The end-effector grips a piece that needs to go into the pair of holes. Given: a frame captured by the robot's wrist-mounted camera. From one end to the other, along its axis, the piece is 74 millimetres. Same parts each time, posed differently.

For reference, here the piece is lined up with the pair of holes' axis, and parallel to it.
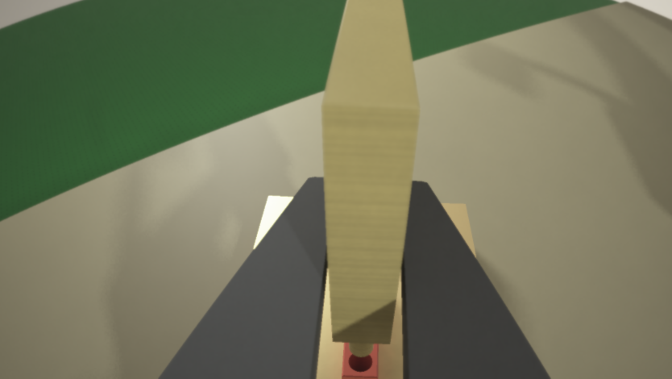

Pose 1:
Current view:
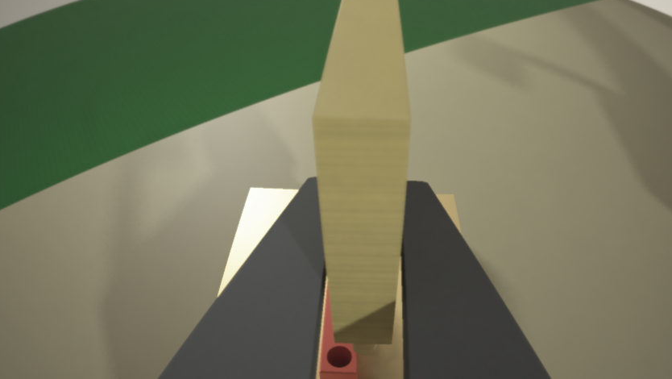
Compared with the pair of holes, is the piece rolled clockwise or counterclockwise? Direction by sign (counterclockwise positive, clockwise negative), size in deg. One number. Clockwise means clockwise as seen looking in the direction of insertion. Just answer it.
-0.8
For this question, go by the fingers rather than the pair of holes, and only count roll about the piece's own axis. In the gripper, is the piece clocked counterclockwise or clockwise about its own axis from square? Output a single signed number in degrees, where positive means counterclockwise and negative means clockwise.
0.0
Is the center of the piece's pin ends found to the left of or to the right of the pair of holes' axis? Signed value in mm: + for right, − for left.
6.7
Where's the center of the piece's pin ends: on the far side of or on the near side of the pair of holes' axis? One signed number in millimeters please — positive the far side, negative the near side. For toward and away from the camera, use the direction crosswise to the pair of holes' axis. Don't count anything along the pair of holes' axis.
2.9
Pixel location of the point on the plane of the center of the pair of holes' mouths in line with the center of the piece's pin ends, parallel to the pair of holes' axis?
[366, 283]
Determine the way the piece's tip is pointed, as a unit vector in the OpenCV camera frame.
[0.00, 0.78, 0.62]

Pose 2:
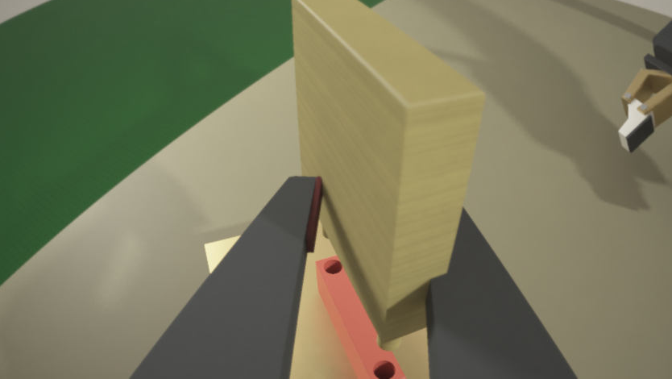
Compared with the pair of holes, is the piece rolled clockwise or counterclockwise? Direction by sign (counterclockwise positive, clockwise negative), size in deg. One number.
0.0
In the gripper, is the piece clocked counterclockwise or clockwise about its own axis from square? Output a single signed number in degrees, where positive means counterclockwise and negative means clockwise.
24.7
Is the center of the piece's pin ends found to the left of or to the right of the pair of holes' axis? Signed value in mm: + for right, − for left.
0.1
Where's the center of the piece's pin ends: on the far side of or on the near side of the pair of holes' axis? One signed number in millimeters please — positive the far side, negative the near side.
0.0
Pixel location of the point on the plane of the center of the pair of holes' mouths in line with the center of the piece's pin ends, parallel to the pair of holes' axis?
[356, 314]
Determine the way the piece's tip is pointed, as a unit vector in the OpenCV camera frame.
[-0.03, 0.80, 0.60]

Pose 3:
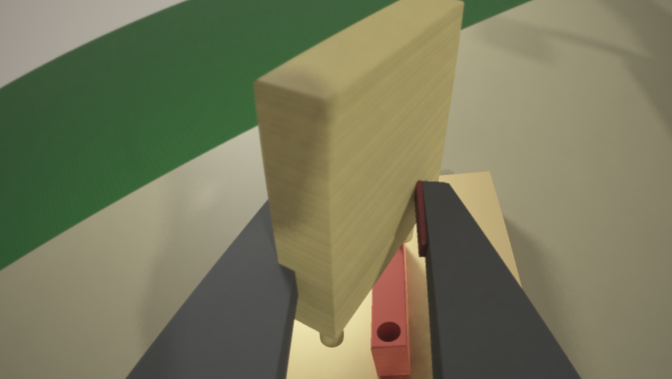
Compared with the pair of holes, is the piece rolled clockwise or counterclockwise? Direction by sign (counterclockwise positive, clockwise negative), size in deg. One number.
-27.1
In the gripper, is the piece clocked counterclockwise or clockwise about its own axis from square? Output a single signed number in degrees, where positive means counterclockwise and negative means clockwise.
-27.1
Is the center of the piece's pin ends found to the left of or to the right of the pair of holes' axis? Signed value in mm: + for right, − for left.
-5.6
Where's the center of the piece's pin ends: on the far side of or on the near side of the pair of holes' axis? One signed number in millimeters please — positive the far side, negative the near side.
-5.3
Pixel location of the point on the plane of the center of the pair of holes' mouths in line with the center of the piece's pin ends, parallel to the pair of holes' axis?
[371, 287]
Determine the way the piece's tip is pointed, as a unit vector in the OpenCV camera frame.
[-0.03, 0.80, 0.60]
